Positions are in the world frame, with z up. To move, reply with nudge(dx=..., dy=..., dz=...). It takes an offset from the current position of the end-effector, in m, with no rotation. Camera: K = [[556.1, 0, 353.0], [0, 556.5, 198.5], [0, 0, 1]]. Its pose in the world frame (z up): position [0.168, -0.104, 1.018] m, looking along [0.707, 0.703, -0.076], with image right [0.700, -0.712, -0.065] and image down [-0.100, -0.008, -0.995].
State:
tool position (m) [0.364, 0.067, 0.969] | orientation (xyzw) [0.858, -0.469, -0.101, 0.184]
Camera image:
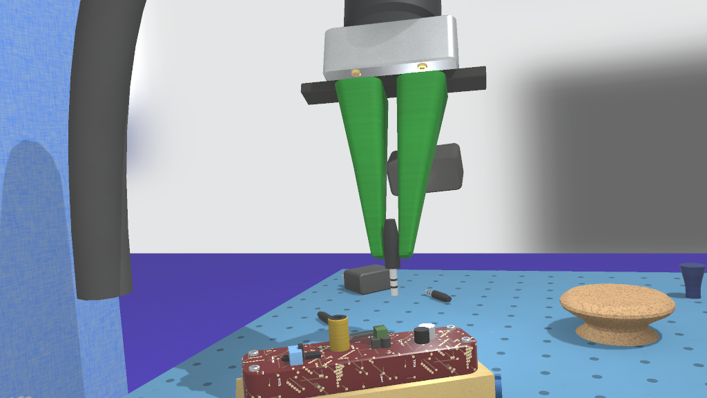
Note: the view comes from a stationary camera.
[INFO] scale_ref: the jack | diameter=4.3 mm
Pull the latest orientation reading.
[0.858, -0.469, -0.101, 0.184]
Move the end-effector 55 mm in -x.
nudge(dx=-0.055, dy=0.000, dz=0.000)
